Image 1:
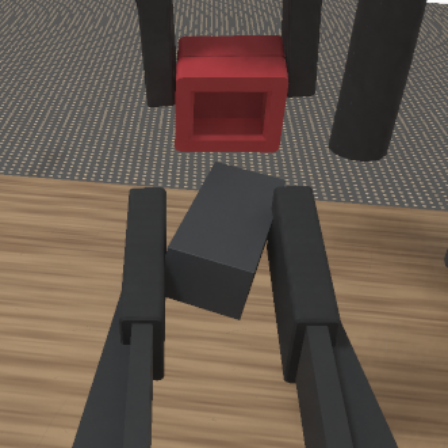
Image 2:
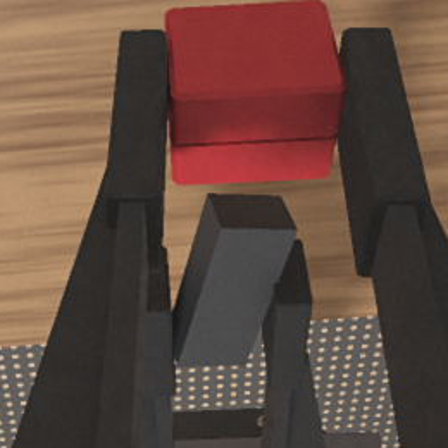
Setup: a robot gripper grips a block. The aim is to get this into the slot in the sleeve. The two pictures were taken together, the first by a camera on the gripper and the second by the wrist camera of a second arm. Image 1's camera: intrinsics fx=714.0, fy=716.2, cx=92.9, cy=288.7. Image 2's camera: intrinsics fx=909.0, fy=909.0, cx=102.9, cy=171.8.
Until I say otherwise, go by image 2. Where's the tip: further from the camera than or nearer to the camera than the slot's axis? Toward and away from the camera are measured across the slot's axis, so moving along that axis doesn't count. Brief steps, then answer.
Image 2: tip at [252, 211], slot at [244, 134]
Image 1: tip at [244, 192], slot at [229, 116]
Let g be the gap along the axis, d the offset away from image 2's camera, and s the offset to the right in image 2
s ≈ 2.9 mm
In image 2 it looks 17.1 mm out along the axis: 0.67 g - 0.74 d + 0.01 s = 17.1
In image 1 it looks 19.1 mm out along the axis: 0.55 g + 0.83 d - 0.07 s = 19.1
Solving: g = 29.5 mm, d = 3.7 mm
=> Further
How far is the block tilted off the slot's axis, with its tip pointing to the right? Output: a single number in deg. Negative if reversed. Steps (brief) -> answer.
Tip at [252, 211]
30 mm back along its center line: [220, 304]
If it were straight, that would be at [245, 283]
The difference has a component of 22.8 px to the left
At about 4.07 px/mm, that's 22.8 / 4.07 = 5.6 mm
Its tail end leans asin(5.6 / 30) = 11° that way, so its tip points to the right
=> 11
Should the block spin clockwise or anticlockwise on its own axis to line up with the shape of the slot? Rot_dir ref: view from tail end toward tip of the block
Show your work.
Across its tip, its midline runs from [214, 210] to [289, 212]
Matched to the slot, that would run from [213, 206] to [290, 215]
So it's rolled about 8° clockwise
=> Anticlockwise
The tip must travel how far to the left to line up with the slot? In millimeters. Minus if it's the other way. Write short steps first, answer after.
Tip at [252, 211], slot at [244, 134]
Gap along the axis ≈ 29.5 mm
Pushed straight in, it lands at [260, 121]
Its miss has a component of 14.7 px to the right
Scale that way ≈ 5.06 px/mm
Offset = 14.7 / 5.06 = 2.9 mm
=> 2.9
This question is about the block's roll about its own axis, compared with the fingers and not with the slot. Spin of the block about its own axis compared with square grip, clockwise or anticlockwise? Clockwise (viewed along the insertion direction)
Clockwise
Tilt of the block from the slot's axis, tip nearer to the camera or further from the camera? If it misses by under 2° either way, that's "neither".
Further
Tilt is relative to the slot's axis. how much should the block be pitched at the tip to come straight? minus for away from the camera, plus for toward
+16°
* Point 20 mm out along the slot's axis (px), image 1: [230, 159]
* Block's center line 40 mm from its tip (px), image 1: [209, 270]
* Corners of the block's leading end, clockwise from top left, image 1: [215, 161], [285, 179], [272, 222], [205, 203]
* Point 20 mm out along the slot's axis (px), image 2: [240, 196]
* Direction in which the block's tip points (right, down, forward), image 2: [0.16, -0.79, -0.59]
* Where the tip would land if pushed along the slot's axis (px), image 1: [240, 126]
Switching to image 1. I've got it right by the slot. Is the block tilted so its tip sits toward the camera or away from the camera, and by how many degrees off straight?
Tip away from the camera, 15°
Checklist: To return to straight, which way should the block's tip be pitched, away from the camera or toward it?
The tip should be pitched 15° toward the camera.
